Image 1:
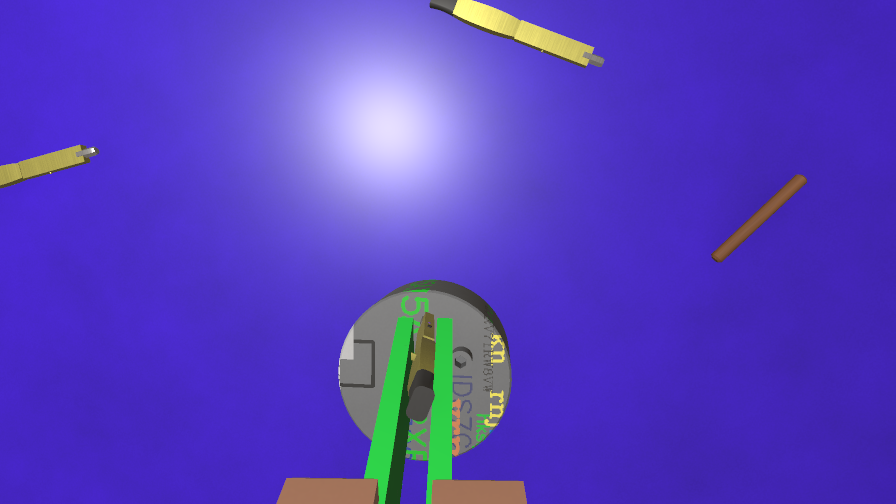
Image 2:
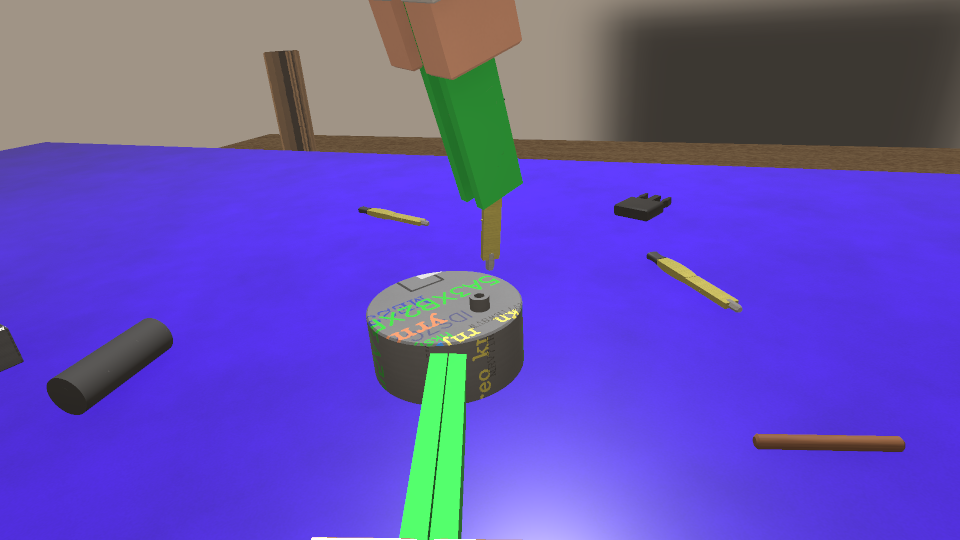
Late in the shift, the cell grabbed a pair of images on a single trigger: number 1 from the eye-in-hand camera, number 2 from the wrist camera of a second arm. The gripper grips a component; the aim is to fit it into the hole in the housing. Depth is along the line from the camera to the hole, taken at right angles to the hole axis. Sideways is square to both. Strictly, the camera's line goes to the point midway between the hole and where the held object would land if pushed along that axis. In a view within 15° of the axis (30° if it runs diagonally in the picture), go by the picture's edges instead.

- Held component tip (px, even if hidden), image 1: (426, 319)
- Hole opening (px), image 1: (460, 362)
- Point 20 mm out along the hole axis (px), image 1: (455, 381)
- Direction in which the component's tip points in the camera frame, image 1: [-0.04, -0.07, 1.00]
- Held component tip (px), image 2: (489, 269)
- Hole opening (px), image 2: (479, 295)
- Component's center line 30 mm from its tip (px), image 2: (491, 206)
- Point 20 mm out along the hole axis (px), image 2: (476, 250)
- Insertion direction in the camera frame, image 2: [0.06, 0.91, 0.41]
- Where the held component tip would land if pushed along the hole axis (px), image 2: (490, 275)
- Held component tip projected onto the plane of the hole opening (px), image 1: (427, 317)
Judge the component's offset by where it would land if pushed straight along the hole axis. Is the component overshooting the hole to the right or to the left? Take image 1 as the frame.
left
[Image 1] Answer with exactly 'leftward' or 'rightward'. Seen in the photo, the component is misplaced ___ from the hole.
leftward
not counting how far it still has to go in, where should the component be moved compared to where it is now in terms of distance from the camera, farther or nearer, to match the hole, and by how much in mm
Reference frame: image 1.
farther, 10 mm
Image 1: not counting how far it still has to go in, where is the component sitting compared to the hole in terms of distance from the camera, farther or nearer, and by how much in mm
nearer, 10 mm
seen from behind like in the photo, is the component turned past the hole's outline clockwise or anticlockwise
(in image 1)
clockwise
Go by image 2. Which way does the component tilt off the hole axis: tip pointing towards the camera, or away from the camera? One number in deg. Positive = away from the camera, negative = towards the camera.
6
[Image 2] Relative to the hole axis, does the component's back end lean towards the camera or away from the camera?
Towards
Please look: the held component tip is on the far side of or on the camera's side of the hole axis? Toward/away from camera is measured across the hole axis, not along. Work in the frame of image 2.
Far side
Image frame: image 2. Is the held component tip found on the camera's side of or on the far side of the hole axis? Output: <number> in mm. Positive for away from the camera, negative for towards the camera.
19
